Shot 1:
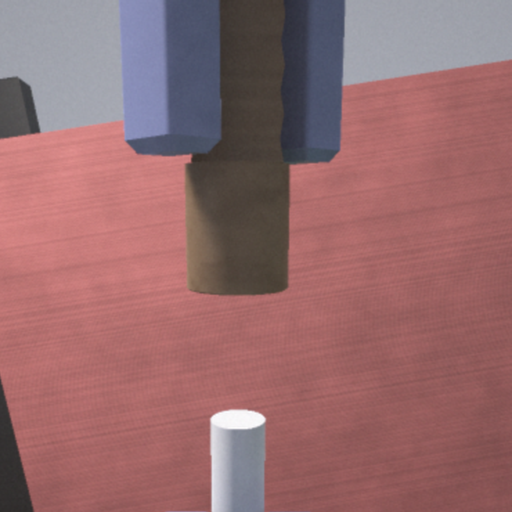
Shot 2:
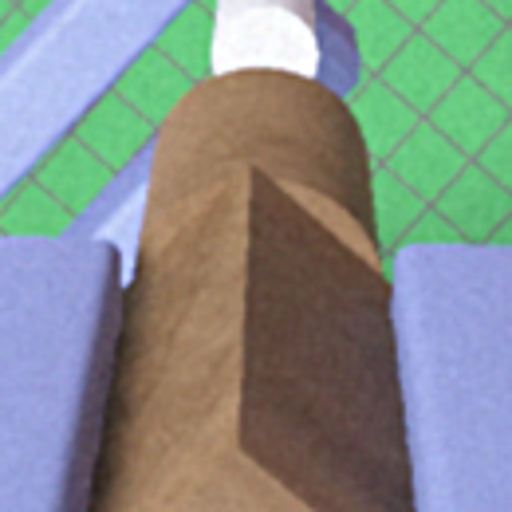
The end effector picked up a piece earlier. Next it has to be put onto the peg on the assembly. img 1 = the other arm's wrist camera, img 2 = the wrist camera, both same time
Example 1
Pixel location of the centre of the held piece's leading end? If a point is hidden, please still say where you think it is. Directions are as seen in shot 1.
(237, 288)
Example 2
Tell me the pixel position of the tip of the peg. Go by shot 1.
(237, 419)
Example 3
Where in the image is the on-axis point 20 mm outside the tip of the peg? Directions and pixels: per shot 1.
(237, 308)
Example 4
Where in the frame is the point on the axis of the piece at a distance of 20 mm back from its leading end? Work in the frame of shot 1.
(237, 165)
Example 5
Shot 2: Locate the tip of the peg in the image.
(264, 56)
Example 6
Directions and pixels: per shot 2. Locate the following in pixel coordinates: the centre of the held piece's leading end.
(261, 166)
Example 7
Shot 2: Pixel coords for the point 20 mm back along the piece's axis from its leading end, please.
(257, 295)
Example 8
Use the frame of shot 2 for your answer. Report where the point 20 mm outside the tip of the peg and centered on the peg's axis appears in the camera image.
(261, 147)
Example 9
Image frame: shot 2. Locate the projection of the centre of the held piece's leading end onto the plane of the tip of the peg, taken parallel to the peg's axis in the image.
(264, 56)
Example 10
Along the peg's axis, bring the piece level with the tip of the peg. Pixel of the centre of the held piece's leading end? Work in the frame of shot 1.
(237, 419)
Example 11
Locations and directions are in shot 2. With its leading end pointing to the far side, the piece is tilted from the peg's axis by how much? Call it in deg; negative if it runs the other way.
0
